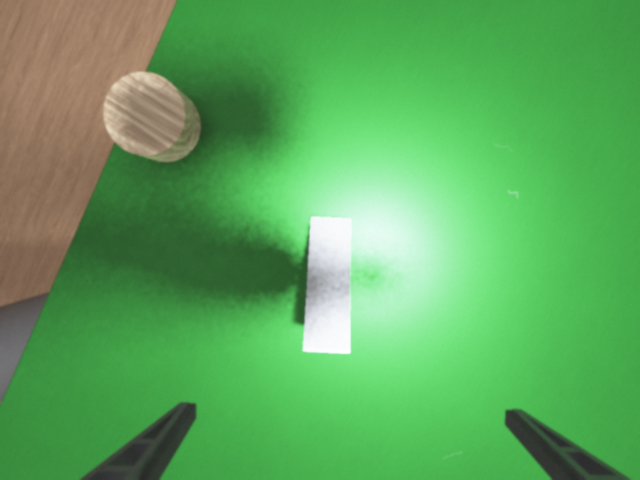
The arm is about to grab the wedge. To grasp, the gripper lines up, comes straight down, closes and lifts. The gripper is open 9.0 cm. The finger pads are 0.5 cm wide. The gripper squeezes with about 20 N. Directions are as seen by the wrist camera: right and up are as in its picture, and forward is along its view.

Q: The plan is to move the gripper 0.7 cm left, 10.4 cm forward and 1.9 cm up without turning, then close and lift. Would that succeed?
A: No.

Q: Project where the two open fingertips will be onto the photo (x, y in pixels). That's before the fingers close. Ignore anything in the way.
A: [247, 292] and [399, 295]
